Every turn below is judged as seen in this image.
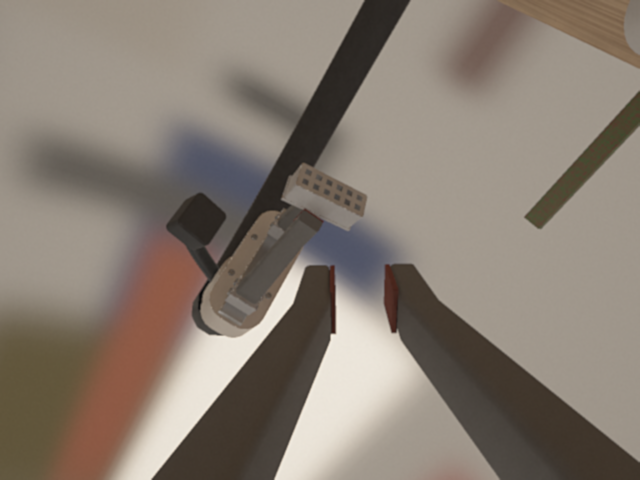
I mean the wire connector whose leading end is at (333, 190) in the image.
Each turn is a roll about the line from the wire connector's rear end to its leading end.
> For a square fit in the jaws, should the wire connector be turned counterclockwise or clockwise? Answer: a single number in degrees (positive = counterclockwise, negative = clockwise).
-12
